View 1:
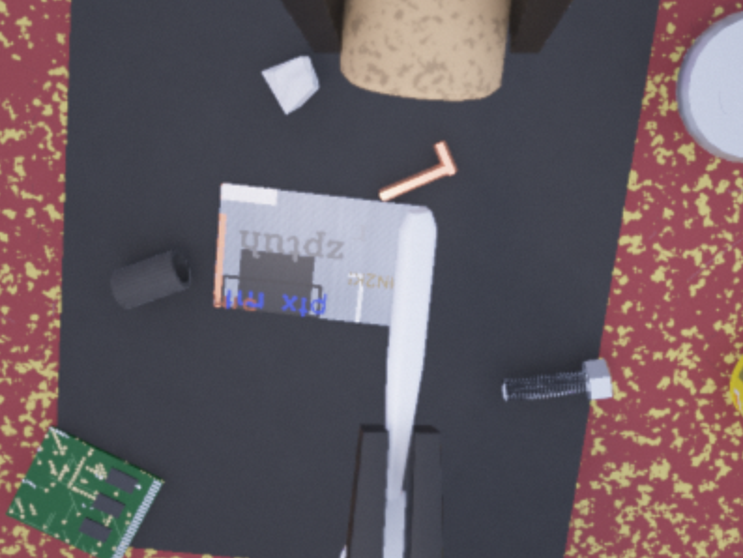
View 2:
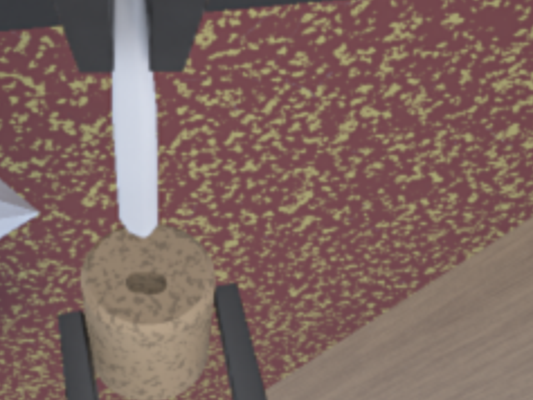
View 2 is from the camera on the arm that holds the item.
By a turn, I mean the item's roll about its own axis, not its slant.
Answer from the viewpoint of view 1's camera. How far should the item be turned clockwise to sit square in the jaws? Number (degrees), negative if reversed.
+27
